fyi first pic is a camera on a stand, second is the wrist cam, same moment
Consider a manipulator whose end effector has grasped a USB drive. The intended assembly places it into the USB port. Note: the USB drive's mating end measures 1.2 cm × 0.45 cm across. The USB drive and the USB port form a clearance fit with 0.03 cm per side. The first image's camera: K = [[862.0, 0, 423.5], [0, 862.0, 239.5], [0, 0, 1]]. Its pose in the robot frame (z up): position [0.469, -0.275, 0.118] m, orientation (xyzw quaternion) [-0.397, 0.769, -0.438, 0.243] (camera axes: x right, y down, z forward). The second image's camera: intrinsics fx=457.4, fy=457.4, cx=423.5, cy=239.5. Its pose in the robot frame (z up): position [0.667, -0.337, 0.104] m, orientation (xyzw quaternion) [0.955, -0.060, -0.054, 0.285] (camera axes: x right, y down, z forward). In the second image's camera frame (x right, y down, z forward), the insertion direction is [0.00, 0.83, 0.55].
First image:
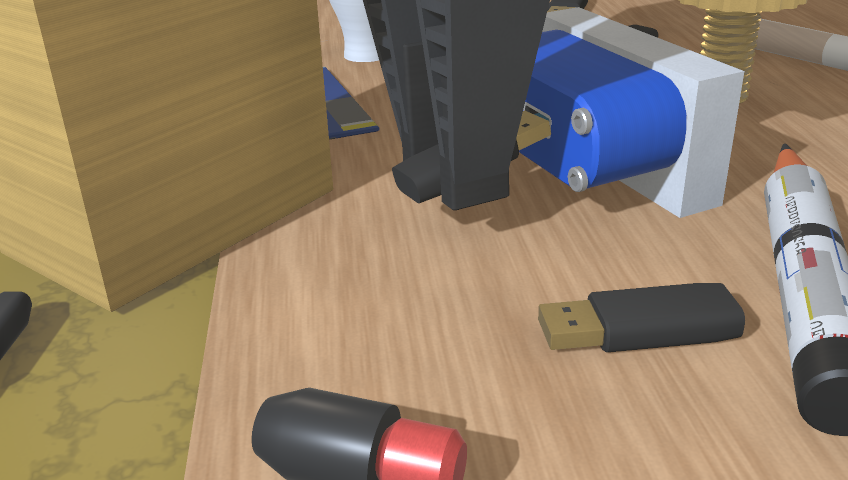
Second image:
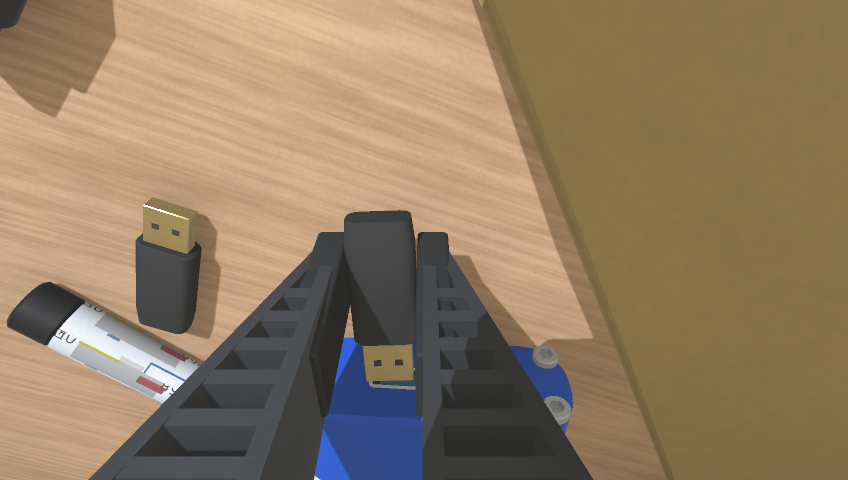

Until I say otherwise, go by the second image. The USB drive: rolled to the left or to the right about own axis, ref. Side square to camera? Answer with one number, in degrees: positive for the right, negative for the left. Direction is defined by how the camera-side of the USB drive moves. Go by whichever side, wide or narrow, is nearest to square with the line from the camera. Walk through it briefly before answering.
Across its tip, its midline runs from (367, 376) to (413, 375)
Square to the camera, that would run from (367, 378) to (413, 373)
So it's rolled about 7° to the left
Answer: -7
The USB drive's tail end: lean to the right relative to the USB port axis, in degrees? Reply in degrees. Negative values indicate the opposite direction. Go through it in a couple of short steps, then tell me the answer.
Tip at (390, 375)
30 mm back along its center line: (382, 270)
If it were straight, that would be at (385, 285)
The difference has a component of 2.4 px to the left
At about 4.41 px/mm, that's 2.4 / 4.41 = 0.5 mm
Its tail end leans asin(0.5 / 30) = 1° that way, so its tip points to the right
Answer: -1
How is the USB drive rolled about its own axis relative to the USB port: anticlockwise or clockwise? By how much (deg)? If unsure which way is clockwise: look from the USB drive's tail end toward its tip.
Anticlockwise, 4 degrees
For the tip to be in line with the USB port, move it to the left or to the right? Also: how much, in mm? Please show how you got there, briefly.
Tip at (390, 375), USB port at (397, 377)
Gap along the axis ≈ 0.8 mm
Pushed straight in, it lands at (390, 377)
Its miss has a component of 7.2 px to the left
Scale that way ≈ 3.88 px/mm
Offset = 7.2 / 3.88 = 1.9 mm
Answer: Right, 1.9 mm
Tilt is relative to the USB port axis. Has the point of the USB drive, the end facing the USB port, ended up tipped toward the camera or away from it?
Toward the camera
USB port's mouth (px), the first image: (536, 120)
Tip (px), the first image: (538, 122)
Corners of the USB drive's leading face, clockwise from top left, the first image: (524, 109), (549, 120), (552, 135), (527, 124)
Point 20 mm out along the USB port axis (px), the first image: (475, 133)
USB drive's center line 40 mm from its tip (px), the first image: (416, 179)
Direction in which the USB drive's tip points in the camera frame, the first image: [0.85, -0.43, 0.31]
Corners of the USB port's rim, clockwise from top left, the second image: (375, 368), (422, 371), (421, 387), (371, 384)
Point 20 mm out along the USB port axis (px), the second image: (395, 320)
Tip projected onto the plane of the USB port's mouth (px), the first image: (540, 121)
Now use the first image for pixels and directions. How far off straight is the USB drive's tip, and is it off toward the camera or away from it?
2°, toward the camera
